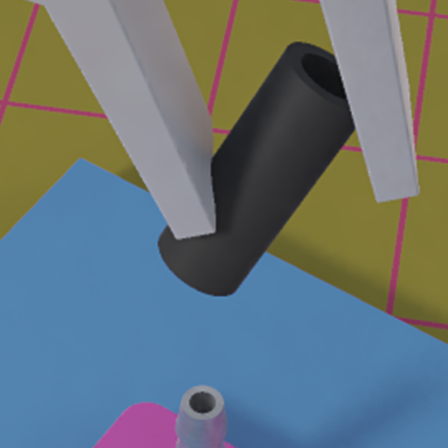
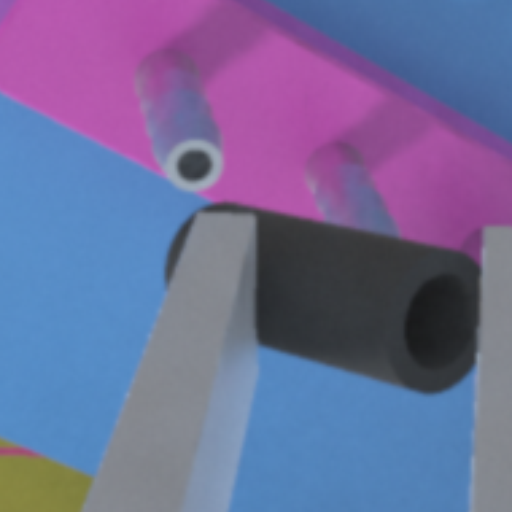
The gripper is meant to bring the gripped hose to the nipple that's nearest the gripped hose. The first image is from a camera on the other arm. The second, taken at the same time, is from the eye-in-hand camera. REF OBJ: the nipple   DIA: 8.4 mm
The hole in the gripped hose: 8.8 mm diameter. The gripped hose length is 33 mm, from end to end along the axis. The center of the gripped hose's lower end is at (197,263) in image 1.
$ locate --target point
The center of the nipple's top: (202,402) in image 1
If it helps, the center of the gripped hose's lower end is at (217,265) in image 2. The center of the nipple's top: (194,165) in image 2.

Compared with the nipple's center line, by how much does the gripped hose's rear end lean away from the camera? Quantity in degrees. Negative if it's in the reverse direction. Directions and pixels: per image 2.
-5
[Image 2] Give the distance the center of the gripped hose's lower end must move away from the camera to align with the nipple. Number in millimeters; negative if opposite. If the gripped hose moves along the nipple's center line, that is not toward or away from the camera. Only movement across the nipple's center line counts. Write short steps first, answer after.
Image 2: leading end at (217,265), nipple at (194,165)
Image 1: leading end at (197,263), nipple at (202,402)
Let g be the gap along the axis, d the offset away from image 2's camera, and s the offset to the right in image 2
s ≈ -0.9 mm
In image 2 it looks 10.4 mm out along the axis: 0.42 g + 0.91 d = 10.4
In image 1 it looks 19.4 mm out along the axis: 0.59 g - 0.78 d + 0.23 s = 19.4
Solving: g = 30.0 mm, d = -2.4 mm
Answer: 2.4
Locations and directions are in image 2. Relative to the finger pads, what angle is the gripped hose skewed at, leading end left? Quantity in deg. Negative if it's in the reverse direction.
45
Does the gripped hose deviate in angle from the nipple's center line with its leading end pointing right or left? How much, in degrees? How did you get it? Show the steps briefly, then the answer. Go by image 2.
Leading end at (217,265)
30 mm back along its center line: (415,315)
If it were straight, that would be at (263,416)
The difference has a component of 176.0 px right
At about 11.24 px/mm, that's 176.0 / 11.24 = 15.7 mm
Its rear end leans asin(15.7 / 30) = 32° that way, so its leading end points left
Answer: Left, 32°
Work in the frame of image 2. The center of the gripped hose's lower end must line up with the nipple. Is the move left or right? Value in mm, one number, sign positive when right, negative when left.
0.9
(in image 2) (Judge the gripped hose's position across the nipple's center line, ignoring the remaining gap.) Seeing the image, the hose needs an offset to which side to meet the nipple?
The right
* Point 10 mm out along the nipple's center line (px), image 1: (204,363)
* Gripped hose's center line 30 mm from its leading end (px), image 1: (315,97)
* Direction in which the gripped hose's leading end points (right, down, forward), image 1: [-0.48, 0.62, 0.63]
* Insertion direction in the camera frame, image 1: [0.02, 0.53, 0.85]
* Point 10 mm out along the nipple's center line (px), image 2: (205,200)
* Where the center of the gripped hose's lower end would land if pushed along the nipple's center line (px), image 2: (181,150)
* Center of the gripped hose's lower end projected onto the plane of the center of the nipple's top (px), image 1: (193,391)
